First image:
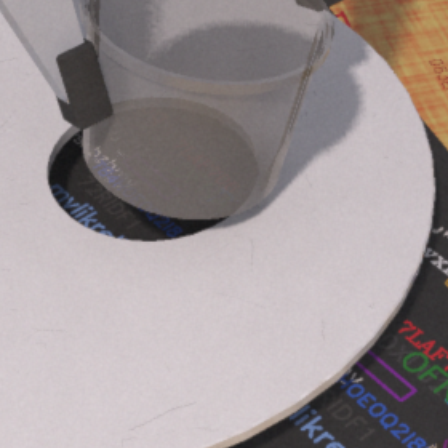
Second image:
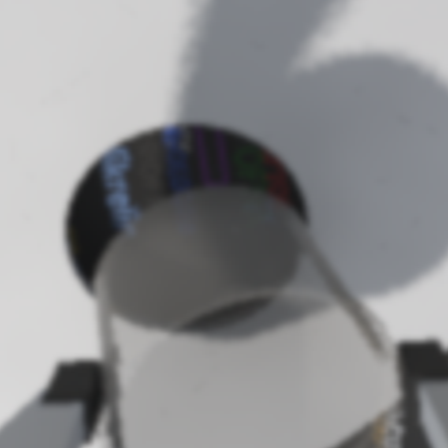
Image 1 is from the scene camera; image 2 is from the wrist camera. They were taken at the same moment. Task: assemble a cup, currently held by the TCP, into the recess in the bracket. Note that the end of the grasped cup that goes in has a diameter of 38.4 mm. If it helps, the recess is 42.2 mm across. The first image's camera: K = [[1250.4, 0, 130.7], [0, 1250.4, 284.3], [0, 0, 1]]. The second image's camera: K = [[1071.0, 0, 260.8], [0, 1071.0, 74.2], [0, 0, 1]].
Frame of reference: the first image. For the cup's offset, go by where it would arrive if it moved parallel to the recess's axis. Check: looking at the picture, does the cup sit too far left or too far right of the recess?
Too far right
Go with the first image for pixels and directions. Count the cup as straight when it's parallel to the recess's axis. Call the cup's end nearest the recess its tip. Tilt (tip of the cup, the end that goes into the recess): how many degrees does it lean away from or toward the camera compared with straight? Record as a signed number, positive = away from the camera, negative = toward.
-3°
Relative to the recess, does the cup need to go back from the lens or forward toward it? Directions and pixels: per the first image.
Back from the lens, 3.9 mm.
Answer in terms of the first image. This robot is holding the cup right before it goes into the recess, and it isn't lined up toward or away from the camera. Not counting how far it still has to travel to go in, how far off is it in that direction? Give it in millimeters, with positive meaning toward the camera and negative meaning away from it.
+3.9 mm
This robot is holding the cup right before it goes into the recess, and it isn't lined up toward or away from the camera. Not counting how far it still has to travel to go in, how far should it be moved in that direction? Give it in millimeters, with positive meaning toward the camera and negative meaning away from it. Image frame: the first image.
-3.9 mm
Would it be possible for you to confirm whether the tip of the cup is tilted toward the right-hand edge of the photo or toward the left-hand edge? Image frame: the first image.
It is tilted toward the left-hand edge.
